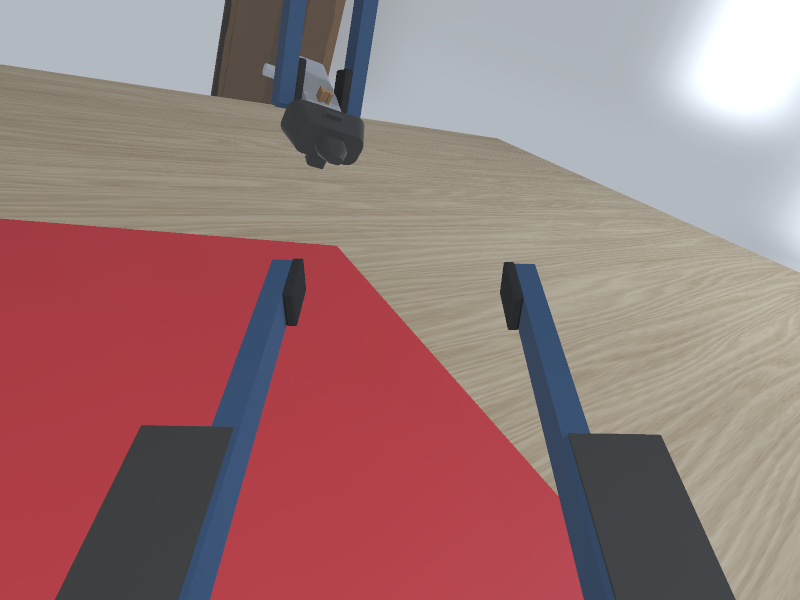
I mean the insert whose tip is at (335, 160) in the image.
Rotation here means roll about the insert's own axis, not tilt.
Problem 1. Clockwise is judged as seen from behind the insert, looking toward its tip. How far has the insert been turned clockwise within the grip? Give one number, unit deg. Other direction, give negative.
-6

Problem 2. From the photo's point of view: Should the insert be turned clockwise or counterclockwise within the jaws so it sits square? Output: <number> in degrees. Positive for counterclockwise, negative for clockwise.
6

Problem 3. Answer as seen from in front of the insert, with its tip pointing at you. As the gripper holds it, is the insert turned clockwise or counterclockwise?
clockwise
